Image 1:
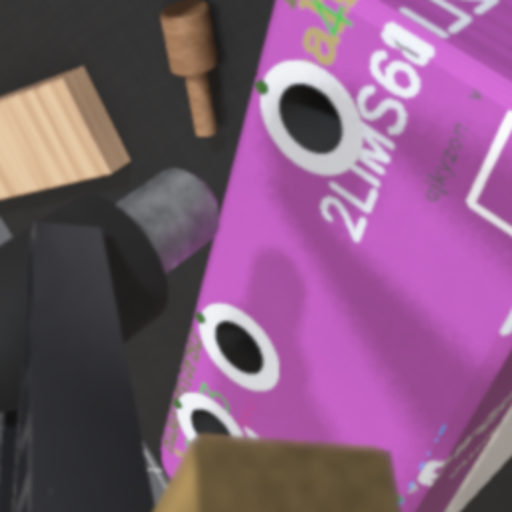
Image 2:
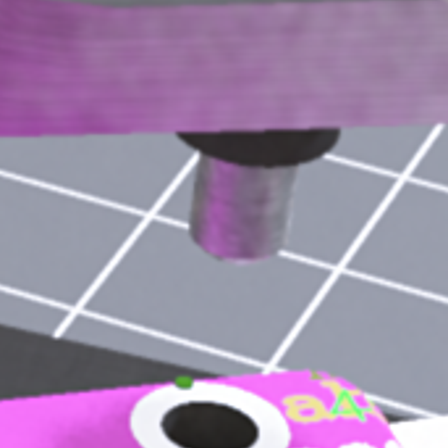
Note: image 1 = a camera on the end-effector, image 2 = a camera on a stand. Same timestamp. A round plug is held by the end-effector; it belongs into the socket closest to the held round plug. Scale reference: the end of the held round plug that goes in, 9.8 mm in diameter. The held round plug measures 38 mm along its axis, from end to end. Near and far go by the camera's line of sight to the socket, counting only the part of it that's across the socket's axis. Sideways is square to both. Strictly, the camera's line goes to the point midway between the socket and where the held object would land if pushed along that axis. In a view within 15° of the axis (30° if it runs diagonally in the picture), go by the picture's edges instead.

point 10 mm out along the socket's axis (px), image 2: [221, 346]
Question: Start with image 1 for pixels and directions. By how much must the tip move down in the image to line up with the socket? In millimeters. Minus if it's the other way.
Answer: 0
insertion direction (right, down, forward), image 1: [0.71, -0.49, 0.51]
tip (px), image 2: [236, 245]
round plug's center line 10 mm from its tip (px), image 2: [248, 158]
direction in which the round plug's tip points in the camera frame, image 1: [0.71, -0.49, 0.51]
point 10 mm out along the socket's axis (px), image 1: [260, 154]
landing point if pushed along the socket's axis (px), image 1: [309, 118]
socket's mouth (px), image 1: [310, 118]
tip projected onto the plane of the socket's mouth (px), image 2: [210, 428]
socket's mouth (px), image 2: [209, 428]
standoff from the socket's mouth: 22 mm
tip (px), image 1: [195, 199]
